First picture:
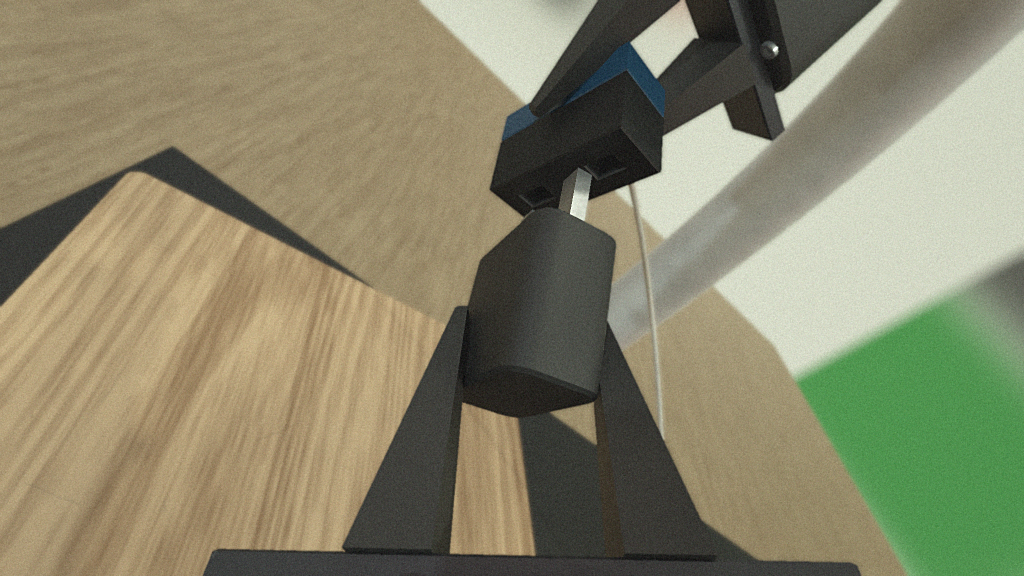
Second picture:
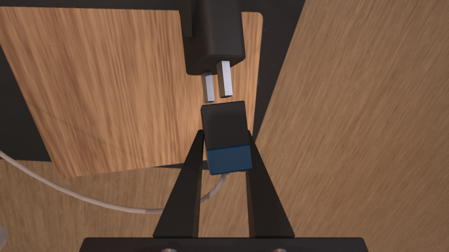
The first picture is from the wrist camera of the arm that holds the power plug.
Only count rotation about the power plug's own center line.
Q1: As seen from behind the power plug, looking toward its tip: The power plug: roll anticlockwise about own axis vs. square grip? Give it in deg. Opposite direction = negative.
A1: -30
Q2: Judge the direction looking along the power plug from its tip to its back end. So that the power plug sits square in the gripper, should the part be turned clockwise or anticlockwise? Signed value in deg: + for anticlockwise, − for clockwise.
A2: -30
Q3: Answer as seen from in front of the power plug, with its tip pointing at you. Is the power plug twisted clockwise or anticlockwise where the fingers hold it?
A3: anticlockwise
